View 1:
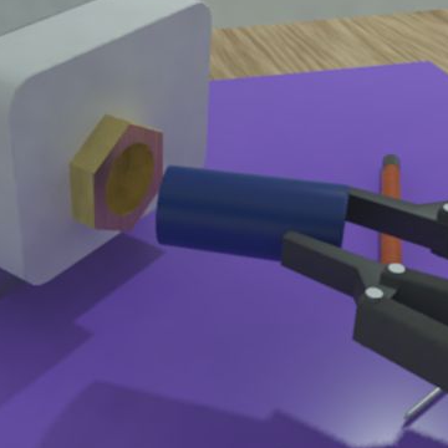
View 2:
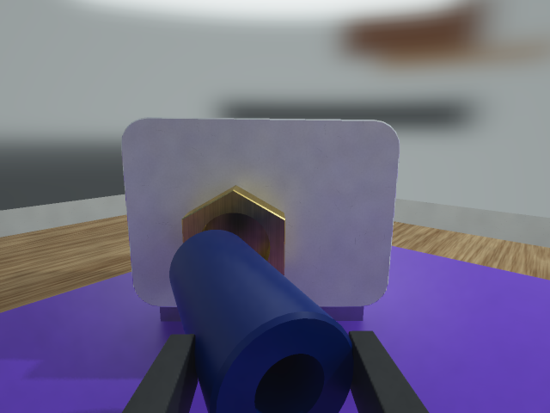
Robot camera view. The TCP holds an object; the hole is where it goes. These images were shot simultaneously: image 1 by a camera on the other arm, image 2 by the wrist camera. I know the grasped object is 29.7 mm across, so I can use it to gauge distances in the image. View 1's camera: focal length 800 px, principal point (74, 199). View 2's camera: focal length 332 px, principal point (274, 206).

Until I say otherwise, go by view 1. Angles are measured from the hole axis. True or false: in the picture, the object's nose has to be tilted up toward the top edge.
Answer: True
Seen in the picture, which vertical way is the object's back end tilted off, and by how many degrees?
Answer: Up, 13.9°
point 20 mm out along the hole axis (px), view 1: (172, 195)
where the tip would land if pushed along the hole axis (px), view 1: (121, 187)
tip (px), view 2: (213, 270)
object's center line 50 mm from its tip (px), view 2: (265, 350)
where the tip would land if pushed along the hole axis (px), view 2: (221, 250)
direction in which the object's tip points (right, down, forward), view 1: [-0.94, -0.12, 0.33]
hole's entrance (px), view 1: (130, 179)
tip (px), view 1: (166, 204)
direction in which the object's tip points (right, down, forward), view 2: [-0.40, -0.18, 0.90]
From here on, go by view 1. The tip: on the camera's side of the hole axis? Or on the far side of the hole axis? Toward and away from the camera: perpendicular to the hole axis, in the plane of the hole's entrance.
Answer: camera's side
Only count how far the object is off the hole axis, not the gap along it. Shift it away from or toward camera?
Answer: Away
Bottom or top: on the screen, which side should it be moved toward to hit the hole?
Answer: top
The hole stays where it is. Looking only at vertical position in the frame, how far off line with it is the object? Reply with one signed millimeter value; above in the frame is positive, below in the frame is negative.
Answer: -4 mm
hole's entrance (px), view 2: (234, 247)
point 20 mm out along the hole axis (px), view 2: (228, 266)
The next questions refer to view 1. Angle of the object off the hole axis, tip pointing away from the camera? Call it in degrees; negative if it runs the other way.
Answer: -17.3
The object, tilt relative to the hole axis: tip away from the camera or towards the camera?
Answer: towards
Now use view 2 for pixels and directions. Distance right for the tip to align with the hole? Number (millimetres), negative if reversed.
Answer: +5
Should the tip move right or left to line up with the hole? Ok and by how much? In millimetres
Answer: right, 5 mm
